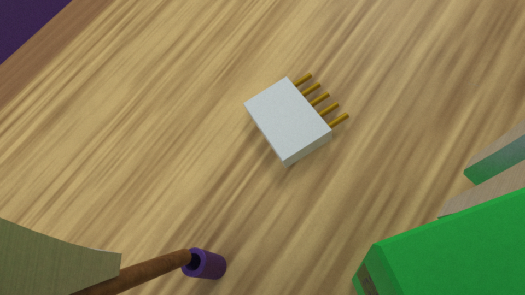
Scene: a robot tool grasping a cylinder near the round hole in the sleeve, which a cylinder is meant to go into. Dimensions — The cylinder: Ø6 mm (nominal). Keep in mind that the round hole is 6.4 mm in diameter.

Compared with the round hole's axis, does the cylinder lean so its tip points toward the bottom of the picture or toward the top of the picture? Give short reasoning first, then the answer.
Tip at (185, 256)
30 mm back along its center line: (126, 278)
If it were straight, that would be at (137, 244)
The difference has a component of 35.8 px toward the bottom of the picture
At about 3.88 px/mm, that's 35.8 / 3.88 = 9.2 mm
Its rear end leans asin(9.2 / 30) = 18° that way, so its tip points toward the top of the picture
Answer: up
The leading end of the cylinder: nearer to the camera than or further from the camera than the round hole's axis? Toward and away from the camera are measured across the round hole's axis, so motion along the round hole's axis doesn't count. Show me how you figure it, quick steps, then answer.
Tip at (185, 256), round hole at (192, 261)
Gap along the axis ≈ 3.2 mm
Pushed straight in, it lands at (188, 257)
Its miss has a component of 5.0 px further from the camera
Scale that way ≈ 2.35 px/mm
Offset = 5.0 / 2.35 = 2.1 mm
Answer: further
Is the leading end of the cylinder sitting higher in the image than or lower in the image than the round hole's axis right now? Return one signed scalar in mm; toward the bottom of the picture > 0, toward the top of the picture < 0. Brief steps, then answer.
Tip at (185, 256), round hole at (192, 261)
Gap along the axis ≈ 3.2 mm
Pushed straight in, it lands at (188, 257)
Its miss has a component of 3.6 px toward the top of the picture
Scale that way ≈ 2.83 px/mm
Offset = 3.6 / 2.83 = 1.3 mm
Answer: -1.3
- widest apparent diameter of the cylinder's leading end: 14 px
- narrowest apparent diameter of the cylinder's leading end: 12 px
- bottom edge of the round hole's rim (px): (190, 270)
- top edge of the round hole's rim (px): (195, 253)
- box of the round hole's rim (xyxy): [185, 253, 200, 270]
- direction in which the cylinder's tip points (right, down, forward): [0.31, 0.13, 0.94]
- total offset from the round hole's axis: 2.5 mm
